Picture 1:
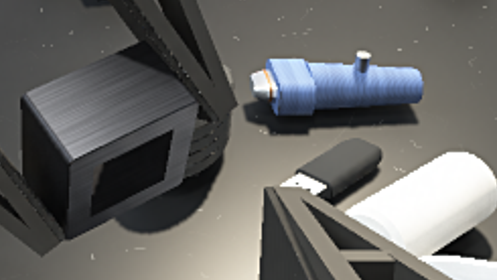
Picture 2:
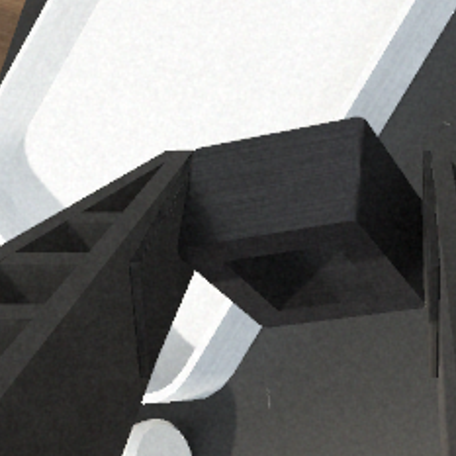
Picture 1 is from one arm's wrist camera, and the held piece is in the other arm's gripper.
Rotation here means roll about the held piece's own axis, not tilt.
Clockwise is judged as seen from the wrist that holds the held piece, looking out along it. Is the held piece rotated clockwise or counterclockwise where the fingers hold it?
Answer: Counterclockwise

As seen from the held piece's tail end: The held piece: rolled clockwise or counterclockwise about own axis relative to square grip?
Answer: Counterclockwise

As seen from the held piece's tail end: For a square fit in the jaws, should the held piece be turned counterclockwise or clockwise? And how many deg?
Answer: Clockwise, 21 deg
